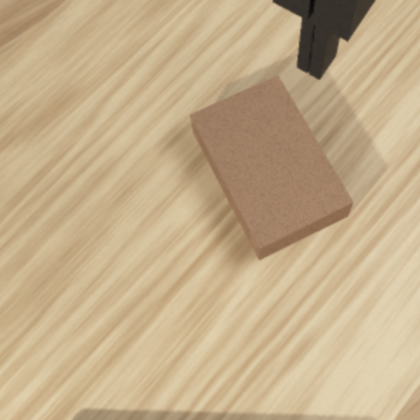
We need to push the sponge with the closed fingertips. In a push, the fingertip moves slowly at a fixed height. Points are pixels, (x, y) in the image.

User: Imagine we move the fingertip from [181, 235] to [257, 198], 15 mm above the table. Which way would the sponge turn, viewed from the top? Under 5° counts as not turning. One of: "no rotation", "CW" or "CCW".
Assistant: CCW
